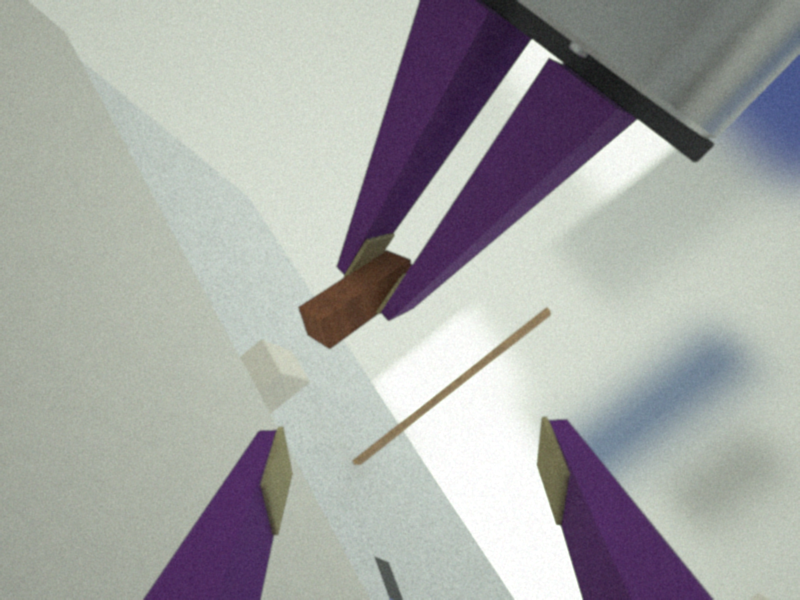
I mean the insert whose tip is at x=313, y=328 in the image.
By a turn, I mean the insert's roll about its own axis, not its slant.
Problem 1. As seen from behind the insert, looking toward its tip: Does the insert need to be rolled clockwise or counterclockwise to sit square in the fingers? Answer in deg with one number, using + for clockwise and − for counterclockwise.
-31
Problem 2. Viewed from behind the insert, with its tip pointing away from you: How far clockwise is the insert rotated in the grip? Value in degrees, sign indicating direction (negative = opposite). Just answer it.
31
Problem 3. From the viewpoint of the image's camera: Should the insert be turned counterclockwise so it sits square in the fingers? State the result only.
No
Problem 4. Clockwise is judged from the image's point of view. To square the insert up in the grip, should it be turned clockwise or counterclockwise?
Clockwise
